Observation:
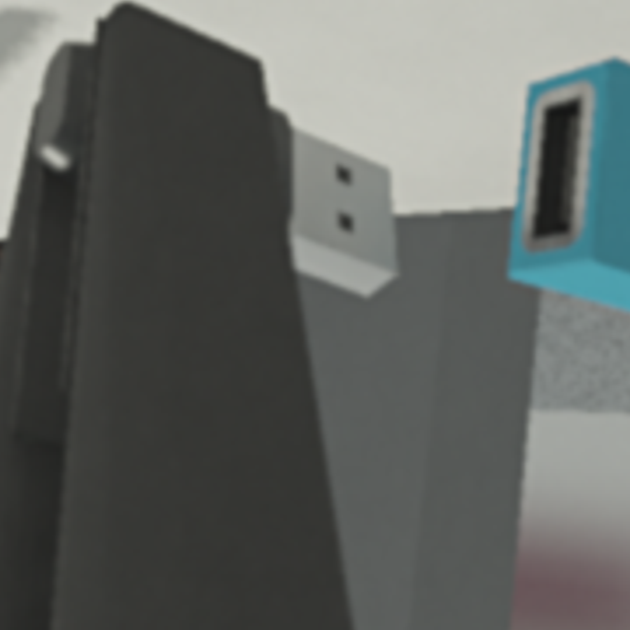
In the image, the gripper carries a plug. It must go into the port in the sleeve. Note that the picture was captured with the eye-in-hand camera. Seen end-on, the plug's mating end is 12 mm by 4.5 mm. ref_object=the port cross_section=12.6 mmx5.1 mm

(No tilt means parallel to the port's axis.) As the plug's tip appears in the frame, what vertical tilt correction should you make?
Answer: Tip tilted up
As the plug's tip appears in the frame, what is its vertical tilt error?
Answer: Tip tilted down
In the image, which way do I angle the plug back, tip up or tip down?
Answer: Tip up
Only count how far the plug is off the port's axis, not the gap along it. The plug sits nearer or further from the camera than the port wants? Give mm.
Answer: Further, 9 mm.
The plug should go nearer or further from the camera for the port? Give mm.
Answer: Nearer, 9 mm.
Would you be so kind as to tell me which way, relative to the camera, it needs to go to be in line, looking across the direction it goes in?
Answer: Toward the camera
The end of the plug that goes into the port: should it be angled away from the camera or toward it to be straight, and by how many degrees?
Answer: Away from the camera, 3.6°
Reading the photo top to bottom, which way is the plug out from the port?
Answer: Toward the bottom
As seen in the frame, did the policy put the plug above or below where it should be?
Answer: Below
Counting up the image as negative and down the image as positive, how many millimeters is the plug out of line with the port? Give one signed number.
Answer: +10 mm
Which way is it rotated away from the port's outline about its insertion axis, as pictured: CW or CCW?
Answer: CCW
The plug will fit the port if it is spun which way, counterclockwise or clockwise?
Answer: clockwise
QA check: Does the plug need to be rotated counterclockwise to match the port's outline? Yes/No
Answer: No
